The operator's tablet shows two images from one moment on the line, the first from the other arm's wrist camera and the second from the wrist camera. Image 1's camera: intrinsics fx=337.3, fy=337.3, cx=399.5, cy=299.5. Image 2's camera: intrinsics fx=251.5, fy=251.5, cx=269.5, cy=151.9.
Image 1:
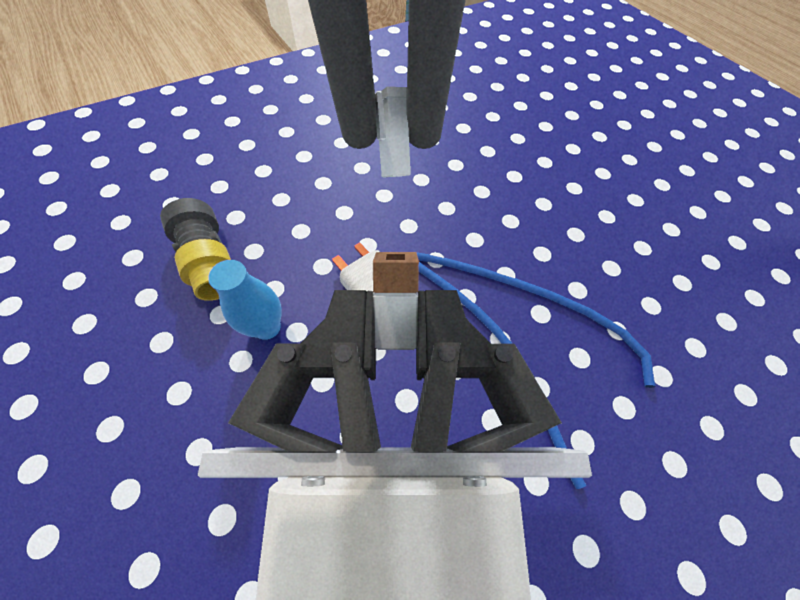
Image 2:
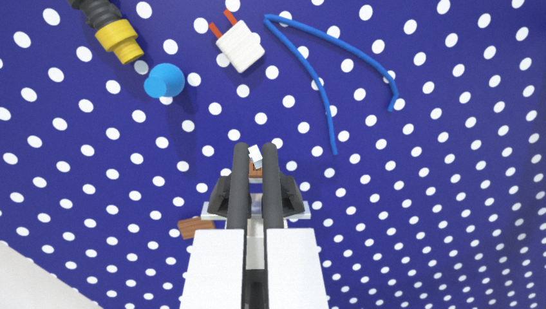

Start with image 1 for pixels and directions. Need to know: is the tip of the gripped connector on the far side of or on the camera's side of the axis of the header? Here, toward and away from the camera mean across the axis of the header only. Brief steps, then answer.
Image 1: leading end at (395, 176), header at (395, 256)
Image 2: leading end at (257, 162), header at (256, 165)
Let g be the gap along the axis, d the offset away from image 1's camera, and s the offset to the right in image 1
s ≈ 0.1 mm
In image 1 it looks 21.1 mm out along the axis: 0.98 g + 0.2 d = 21.1
In image 2 it looks 1.6 mm out along the axis: 0.28 g + 0.96 d + 0.03 s = 1.6
Solving: g = 22.5 mm, d = -4.9 mm
Answer: Camera's side

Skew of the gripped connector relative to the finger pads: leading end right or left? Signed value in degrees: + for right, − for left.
+4

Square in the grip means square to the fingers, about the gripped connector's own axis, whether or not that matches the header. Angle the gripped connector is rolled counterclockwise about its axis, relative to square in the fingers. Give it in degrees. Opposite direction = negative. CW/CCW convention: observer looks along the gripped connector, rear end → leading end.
+23

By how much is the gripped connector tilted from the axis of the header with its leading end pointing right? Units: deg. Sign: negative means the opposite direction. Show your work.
Leading end at (395, 176)
10 mm back along its center line: (393, 134)
If it were straight, that would be at (395, 134)
The difference has a component of 2.6 px left
At about 3.91 px/mm, that's 2.6 / 3.91 = 0.7 mm
Its rear end leans asin(0.7 / 10) = 4° that way, so its leading end points right
Answer: +4

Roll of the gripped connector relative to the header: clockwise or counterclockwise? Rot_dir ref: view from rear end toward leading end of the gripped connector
Counterclockwise
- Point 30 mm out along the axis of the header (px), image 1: (395, 147)
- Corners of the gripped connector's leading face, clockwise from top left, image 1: (381, 177), (392, 176), (410, 175), (398, 176)
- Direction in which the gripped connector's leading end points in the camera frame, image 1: [0.07, 0.94, 0.33]
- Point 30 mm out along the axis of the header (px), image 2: (257, 152)
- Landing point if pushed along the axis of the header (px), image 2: (257, 171)
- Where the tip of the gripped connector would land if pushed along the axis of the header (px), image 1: (396, 260)

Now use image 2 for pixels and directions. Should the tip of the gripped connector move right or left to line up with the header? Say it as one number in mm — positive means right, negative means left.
-0.3

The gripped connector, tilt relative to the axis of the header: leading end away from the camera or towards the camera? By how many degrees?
0°
